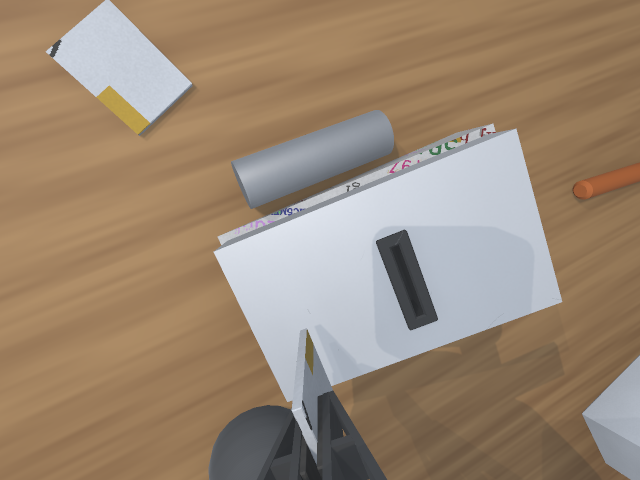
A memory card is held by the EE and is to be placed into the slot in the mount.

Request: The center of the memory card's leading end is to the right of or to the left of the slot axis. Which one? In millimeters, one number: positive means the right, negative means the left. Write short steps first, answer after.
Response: Leading end at (318, 364), slot at (408, 282)
Gap along the axis ≈ 10.0 mm
Pushed straight in, it lands at (318, 346)
Its miss has a component of 105.0 px to the left
Scale that way ≈ 3.18 px/mm
Offset = 105.0 / 3.18 = 33.0 mm
=> -33.0

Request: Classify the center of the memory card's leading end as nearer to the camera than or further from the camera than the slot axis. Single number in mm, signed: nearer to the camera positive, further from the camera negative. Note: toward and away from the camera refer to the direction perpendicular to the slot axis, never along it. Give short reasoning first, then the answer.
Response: Leading end at (318, 364), slot at (408, 282)
Gap along the axis ≈ 10.0 mm
Pushed straight in, it lands at (318, 346)
Its miss has a component of 35.5 px further from the camera
Scale that way ≈ 2.94 px/mm
Offset = 35.5 / 2.94 = 12.1 mm
=> -12.1

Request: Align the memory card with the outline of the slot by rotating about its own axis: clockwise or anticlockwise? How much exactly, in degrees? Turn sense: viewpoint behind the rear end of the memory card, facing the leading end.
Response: anticlockwise, 1°

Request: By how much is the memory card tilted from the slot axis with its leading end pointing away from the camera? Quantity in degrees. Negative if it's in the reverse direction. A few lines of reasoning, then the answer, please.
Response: If it were straight, the memory card would be seen about 33° from end-on
It's seen about 33° from end-on
Its rear end leans 33 - 33 = 0°
=> 0

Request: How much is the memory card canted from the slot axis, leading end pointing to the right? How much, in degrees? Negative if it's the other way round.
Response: 0

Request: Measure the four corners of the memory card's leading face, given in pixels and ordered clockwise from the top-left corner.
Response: (300, 330), (306, 327), (336, 396), (329, 399)

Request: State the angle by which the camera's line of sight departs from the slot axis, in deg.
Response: 25°

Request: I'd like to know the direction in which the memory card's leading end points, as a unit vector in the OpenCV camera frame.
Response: [-0.01, -0.21, 0.98]

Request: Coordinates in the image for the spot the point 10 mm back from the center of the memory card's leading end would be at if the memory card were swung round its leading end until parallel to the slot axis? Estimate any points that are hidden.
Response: (318, 386)

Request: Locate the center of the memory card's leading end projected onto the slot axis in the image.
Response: (418, 294)
